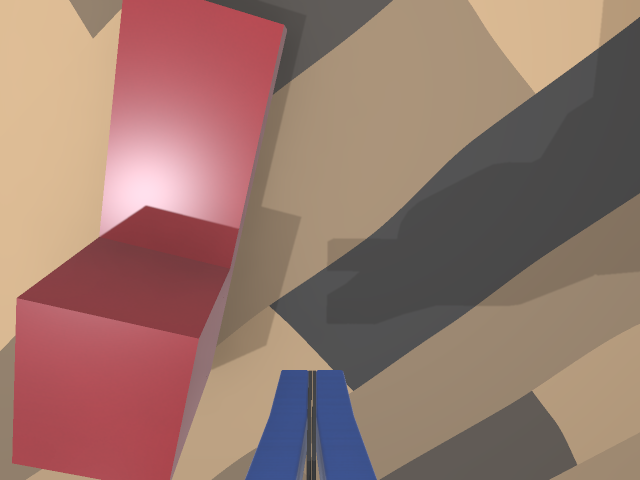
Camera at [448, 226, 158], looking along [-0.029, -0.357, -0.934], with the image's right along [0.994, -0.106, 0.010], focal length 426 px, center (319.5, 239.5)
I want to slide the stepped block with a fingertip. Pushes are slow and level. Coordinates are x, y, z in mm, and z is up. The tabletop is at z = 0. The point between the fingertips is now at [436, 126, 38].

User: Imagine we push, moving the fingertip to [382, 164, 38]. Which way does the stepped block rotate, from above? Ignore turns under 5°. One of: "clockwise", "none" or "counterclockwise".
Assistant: none

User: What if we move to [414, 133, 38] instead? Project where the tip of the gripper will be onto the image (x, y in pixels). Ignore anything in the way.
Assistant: [247, 376]

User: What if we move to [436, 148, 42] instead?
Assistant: [304, 340]

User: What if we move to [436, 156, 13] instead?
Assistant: [303, 277]
